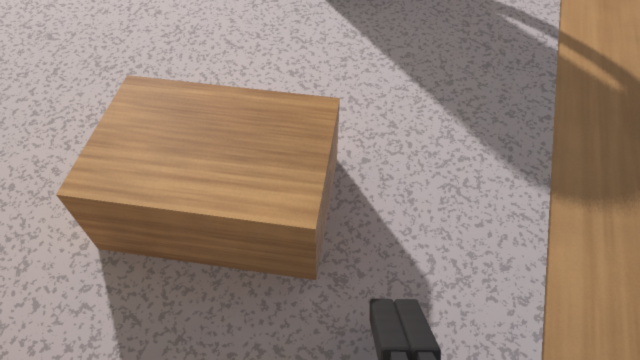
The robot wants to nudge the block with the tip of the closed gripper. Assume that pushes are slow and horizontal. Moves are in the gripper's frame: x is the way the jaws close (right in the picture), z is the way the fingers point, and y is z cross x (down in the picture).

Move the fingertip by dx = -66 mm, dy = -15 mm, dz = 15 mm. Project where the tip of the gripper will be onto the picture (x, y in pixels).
[207, 250]

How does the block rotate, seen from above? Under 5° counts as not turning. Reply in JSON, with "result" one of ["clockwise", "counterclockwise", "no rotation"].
{"result": "no rotation"}
